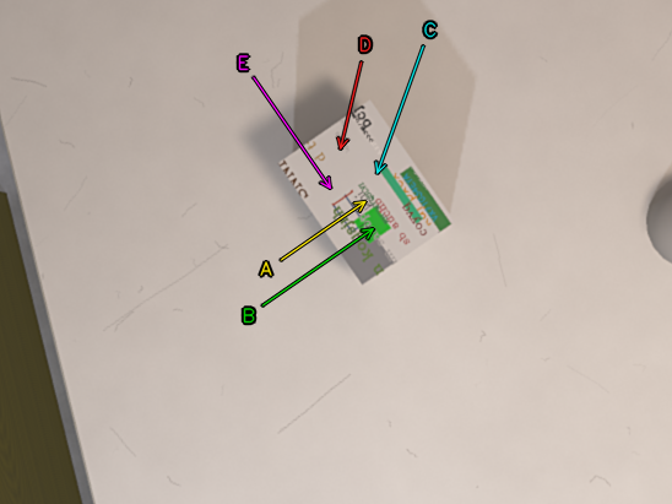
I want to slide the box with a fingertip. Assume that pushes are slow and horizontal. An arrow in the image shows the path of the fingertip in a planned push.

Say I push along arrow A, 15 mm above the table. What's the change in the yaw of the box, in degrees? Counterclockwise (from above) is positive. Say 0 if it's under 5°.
0
